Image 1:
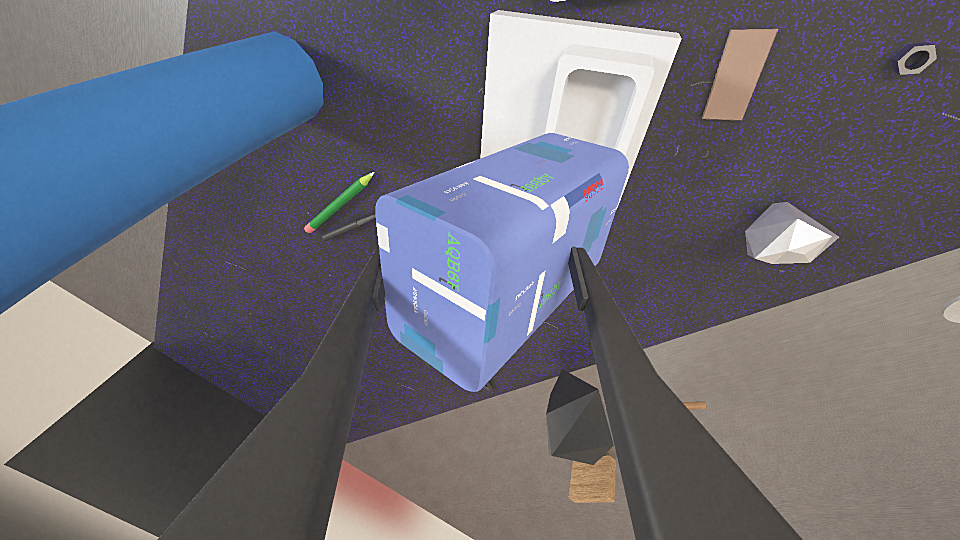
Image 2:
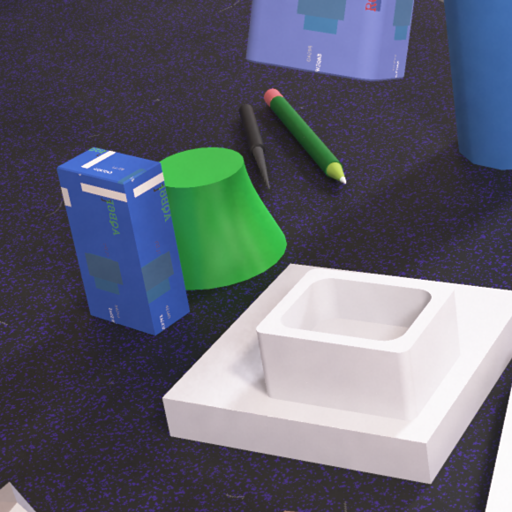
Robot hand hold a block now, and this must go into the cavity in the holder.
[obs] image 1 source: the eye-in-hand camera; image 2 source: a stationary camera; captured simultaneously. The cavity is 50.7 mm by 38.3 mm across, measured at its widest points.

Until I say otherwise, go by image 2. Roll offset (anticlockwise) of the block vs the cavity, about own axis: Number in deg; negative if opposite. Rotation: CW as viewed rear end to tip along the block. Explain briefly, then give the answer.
Across its tip, its midline runs from (263, 59) to (389, 79)
Matched to the cavity, that would run from (265, 59) to (387, 80)
So it's rolled about 3° anticlockwise
So: 3

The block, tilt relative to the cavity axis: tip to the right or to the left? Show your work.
Tip at (325, 69)
20 mm back along its center line: (332, 11)
If it were straight, that would be at (318, 14)
The difference has a component of 14.9 px to the right
At about 2.95 px/mm, that's 14.9 / 2.95 = 5.1 mm
Its rear end leans asin(5.1 / 20) = 15° that way, so its tip points to the left
So: Left

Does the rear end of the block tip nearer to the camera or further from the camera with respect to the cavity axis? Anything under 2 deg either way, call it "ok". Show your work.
If it were straight, the block would be seen about 69° from end-on
It's seen about 85° from end-on
Its rear end leans 85 - 69 = 16° further from the camera, so its tip points nearer to the camera
So: Further

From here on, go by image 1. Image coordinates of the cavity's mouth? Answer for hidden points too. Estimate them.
(591, 120)

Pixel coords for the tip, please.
(569, 202)

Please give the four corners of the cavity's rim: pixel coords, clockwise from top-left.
(568, 66), (640, 77), (611, 166), (550, 154)

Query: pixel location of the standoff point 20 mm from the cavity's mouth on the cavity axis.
(587, 132)

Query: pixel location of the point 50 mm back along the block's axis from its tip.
(495, 255)

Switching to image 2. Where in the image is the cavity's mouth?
(356, 308)

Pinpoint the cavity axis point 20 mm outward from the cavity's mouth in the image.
(349, 261)

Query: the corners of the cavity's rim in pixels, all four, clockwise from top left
(318, 276), (437, 291), (397, 343), (273, 325)

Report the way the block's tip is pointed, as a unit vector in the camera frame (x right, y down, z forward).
[-0.13, 0.97, 0.21]

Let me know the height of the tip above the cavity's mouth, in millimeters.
95.5 mm

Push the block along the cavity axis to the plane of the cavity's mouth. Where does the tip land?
(357, 308)

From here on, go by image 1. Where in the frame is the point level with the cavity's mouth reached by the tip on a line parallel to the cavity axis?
(590, 119)

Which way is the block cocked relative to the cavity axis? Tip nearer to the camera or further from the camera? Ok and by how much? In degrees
Further, 6 deg
